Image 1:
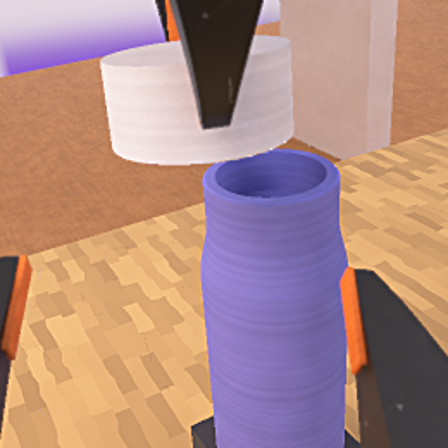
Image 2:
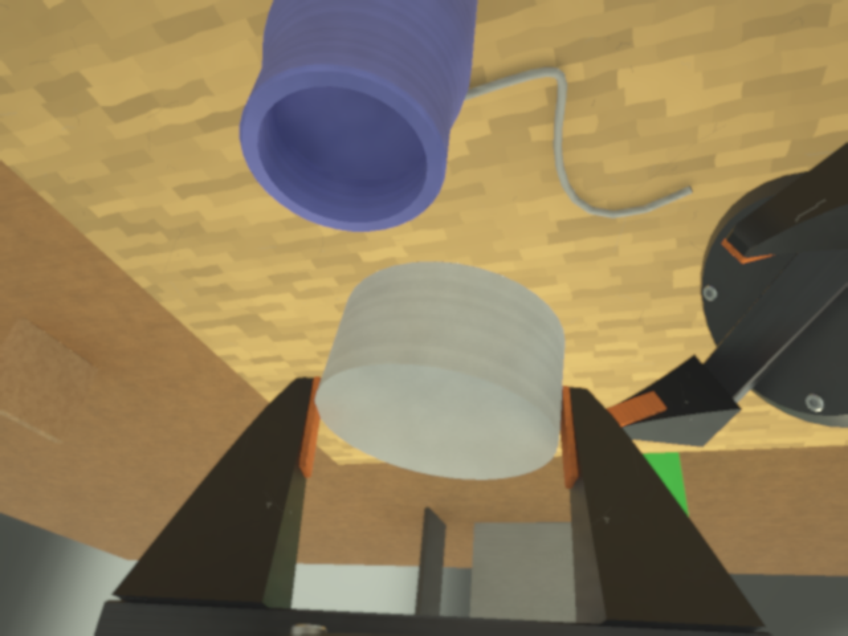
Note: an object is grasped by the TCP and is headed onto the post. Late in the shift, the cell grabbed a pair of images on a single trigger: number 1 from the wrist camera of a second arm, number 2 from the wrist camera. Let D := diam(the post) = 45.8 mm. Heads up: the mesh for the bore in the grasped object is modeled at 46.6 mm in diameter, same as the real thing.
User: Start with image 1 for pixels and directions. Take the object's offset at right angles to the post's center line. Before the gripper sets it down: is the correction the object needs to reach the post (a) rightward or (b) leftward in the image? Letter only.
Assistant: a

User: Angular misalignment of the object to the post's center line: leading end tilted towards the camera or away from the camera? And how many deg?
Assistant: Towards, 5 degrees

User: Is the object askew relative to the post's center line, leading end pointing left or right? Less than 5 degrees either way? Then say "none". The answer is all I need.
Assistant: none

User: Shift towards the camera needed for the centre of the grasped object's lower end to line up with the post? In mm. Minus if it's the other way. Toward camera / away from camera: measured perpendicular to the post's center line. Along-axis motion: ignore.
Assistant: -31.4
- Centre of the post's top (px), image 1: (269,173)
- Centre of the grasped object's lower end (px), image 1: (202,137)
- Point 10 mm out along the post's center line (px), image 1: (268,145)
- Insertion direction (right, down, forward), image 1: [0.10, 0.90, 0.43]
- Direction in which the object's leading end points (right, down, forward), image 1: [0.11, 0.93, 0.34]
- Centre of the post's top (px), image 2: (342,162)
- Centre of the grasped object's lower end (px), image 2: (452,334)
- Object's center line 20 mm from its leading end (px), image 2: (437,412)
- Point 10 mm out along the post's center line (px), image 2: (334,193)
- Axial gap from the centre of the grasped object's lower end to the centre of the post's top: 26.2 mm
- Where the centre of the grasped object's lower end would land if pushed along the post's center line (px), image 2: (459,248)
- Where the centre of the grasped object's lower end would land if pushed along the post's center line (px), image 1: (209,220)
